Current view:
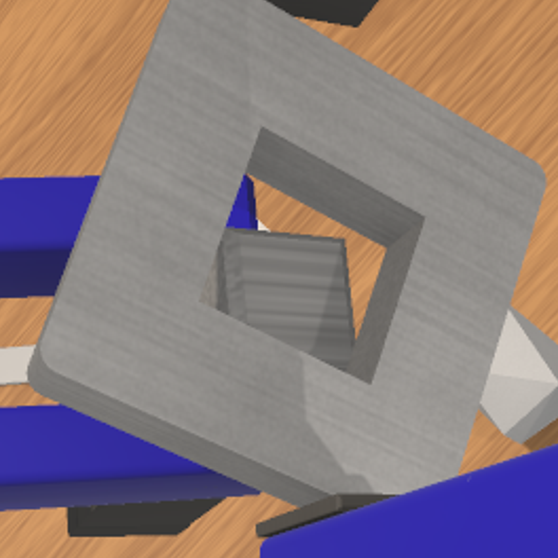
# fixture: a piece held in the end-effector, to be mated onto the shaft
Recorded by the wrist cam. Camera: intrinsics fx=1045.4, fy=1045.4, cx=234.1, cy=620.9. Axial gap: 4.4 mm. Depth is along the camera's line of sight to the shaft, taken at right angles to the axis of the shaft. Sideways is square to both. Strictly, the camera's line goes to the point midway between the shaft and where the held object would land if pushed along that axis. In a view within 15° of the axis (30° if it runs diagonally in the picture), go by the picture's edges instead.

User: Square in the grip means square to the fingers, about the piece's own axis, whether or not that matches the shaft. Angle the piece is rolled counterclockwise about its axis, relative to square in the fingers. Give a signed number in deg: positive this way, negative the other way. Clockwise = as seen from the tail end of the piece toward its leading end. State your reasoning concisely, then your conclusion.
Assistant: Across its leading end, its midline runs from x=94, y=191 to x=452, y=372
Square in the fingers, that would run from x=82, y=270 to x=461, y=301
So it's rolled about 22° clockwise
So: -22
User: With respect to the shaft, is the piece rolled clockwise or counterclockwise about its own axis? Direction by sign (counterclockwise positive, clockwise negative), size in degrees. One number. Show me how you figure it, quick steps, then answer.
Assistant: Across its leading end, its midline runs from x=94, y=191 to x=452, y=372
Matched to the shaft, that would run from x=82, y=273 to x=461, y=299
So it's rolled about 23° clockwise
So: -23
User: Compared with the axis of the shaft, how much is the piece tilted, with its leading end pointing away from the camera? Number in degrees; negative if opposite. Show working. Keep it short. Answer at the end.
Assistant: Leading end at x=284, y=287
10 mm back along its center line: x=312, y=261
If it were straight, that would be at x=312, y=255
The difference has a component of 4.9 px towards the camera
At about 6.19 px/mm, that's 4.9 / 6.19 = 0.8 mm
Its tail end leans asin(0.8 / 10) = 5° that way, so its leading end points away from the camera
So: 5
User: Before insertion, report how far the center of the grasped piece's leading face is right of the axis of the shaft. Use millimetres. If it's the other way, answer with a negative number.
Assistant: -1.7
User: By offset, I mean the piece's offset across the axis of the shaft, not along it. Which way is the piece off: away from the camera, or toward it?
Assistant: toward
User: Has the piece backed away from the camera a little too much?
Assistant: No
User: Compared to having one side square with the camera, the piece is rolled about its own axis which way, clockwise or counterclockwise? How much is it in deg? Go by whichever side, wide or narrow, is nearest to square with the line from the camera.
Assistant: 26 deg counterclockwise
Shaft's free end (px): x=296, y=291
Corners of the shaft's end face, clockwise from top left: x=239, y=233, x=340, y=243, x=351, y=347, x=249, y=341
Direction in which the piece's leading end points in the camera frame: [-0.34, 0.04, 0.94]
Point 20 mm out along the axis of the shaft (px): x=356, y=226
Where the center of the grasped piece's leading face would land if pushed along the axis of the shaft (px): x=272, y=299
